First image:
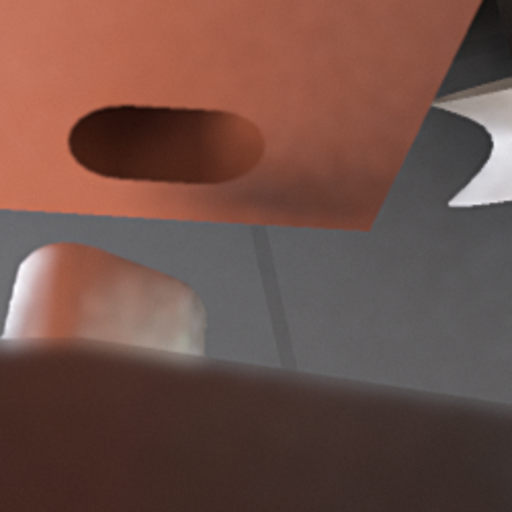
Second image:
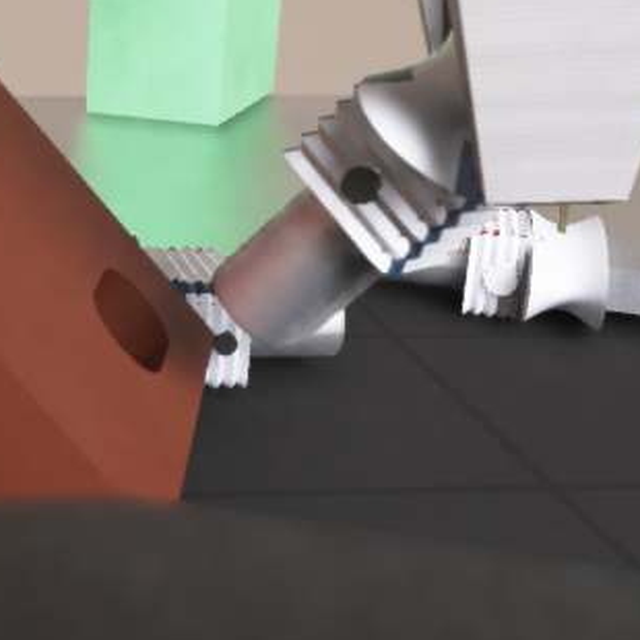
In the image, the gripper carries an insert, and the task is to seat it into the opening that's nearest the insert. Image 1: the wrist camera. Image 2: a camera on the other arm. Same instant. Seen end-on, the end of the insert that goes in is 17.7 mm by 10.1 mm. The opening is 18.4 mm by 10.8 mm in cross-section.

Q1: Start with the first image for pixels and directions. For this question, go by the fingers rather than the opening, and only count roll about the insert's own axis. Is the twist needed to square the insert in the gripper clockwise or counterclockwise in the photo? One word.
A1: counterclockwise

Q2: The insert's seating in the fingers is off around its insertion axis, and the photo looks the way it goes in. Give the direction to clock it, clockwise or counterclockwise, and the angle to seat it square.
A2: counterclockwise, 21°

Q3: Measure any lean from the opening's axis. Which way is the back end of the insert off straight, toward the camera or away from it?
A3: Toward the camera, by 6°.

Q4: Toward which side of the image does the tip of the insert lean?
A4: Right

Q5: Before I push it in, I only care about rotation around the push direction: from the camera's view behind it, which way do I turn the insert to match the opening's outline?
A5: Counterclockwise

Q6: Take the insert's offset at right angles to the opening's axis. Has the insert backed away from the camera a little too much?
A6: Yes

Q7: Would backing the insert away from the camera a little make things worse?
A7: Yes

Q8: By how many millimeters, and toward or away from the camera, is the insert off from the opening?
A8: 6.1 mm away from the camera.

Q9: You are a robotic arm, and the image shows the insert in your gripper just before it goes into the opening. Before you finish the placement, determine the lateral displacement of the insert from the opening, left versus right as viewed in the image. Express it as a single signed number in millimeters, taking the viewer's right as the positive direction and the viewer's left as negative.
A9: -4.5 mm
